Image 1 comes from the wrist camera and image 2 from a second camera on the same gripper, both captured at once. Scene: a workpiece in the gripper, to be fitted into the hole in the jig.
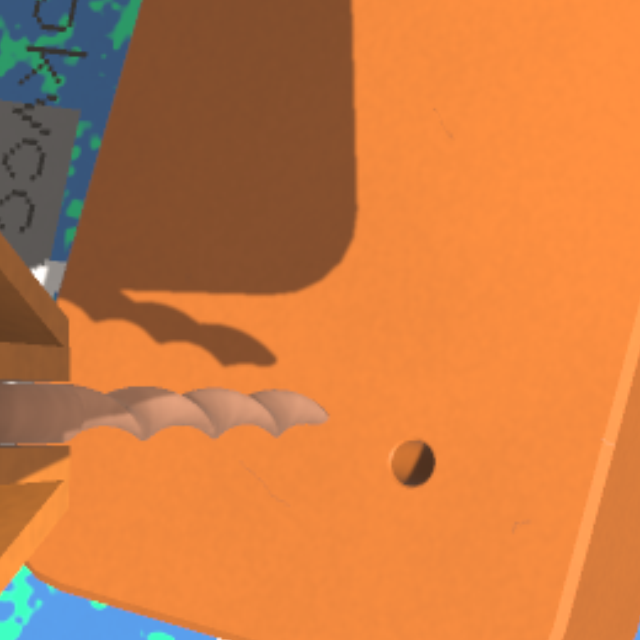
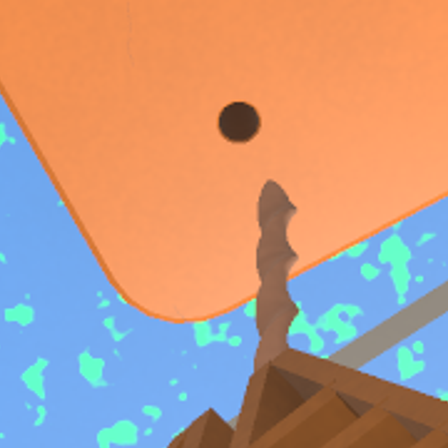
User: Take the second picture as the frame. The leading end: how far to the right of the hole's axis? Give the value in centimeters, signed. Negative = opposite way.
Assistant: 0.21
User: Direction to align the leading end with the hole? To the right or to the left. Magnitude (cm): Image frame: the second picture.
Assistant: left, 0.21 cm
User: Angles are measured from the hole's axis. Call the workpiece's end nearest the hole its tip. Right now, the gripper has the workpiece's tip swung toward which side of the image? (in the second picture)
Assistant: Right
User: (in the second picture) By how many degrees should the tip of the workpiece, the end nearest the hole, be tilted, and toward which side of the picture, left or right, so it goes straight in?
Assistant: 5° to the left
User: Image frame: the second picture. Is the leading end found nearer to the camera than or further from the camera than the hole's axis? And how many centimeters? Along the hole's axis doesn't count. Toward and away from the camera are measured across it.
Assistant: further, 0.04 cm
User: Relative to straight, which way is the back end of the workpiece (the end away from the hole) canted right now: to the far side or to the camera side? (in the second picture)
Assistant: Far side
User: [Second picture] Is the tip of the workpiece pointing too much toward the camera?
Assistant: Yes
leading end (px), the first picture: (307, 413)
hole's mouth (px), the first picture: (411, 462)
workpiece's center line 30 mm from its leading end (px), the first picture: (25, 413)
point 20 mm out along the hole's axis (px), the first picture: (275, 434)
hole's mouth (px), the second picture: (238, 121)
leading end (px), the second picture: (277, 196)
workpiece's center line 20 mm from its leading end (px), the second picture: (277, 328)
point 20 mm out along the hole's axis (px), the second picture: (250, 201)
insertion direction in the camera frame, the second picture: [-0.06, -0.14, 0.99]
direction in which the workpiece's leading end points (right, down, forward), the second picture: [0.00, -0.24, 0.97]
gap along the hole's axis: 1.87 cm
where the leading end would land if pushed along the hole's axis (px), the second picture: (263, 122)
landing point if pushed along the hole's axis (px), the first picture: (430, 442)
